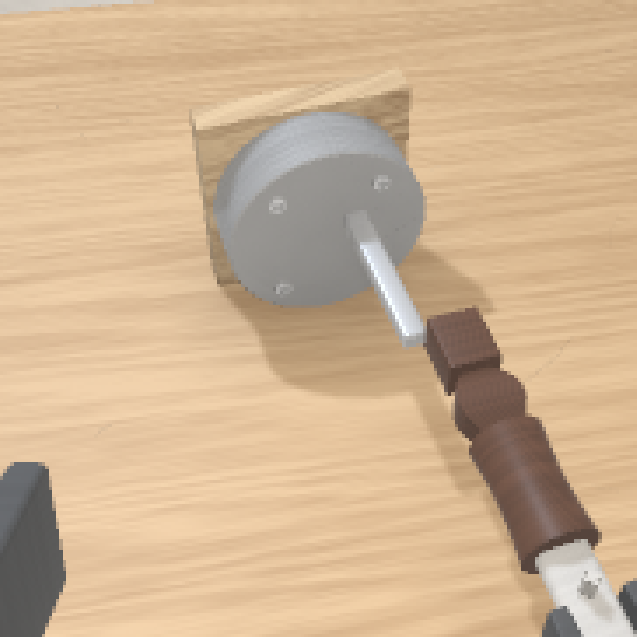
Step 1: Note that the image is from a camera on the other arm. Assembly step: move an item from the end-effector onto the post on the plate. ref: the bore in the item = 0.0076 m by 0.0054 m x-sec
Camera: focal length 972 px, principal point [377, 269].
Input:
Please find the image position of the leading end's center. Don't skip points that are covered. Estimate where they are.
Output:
[450, 325]
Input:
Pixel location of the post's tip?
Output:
[416, 341]
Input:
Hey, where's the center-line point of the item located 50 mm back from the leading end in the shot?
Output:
[527, 483]
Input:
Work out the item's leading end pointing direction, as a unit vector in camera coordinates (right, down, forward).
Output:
[-0.32, -0.71, 0.63]
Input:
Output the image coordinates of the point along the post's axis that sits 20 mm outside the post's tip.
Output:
[445, 398]
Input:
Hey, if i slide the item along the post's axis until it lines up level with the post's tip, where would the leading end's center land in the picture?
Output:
[449, 324]
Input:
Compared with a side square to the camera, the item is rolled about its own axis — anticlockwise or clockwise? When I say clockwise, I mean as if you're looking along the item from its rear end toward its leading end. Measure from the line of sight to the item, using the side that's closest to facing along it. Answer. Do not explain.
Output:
Clockwise
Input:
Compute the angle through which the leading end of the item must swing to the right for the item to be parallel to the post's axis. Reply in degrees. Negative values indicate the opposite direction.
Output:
-2
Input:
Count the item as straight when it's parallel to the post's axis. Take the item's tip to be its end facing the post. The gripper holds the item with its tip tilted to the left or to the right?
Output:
The tip is tilted to the right.
